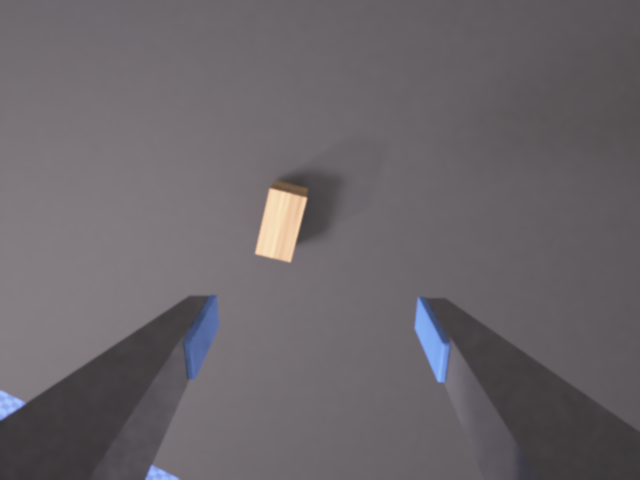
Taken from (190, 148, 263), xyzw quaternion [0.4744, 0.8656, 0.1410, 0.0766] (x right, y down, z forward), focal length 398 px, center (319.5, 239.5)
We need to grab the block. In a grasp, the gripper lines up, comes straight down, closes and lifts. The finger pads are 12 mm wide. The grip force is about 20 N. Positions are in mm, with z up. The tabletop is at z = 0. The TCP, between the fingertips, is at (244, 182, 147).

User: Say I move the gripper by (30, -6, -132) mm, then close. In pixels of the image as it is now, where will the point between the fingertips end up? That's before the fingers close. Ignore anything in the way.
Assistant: (286, 243)

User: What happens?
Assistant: It's held firmly, and lifts cleanly.

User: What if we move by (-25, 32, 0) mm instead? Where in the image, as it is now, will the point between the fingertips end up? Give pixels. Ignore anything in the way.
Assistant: (440, 301)

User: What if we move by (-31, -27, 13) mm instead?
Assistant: (295, 200)
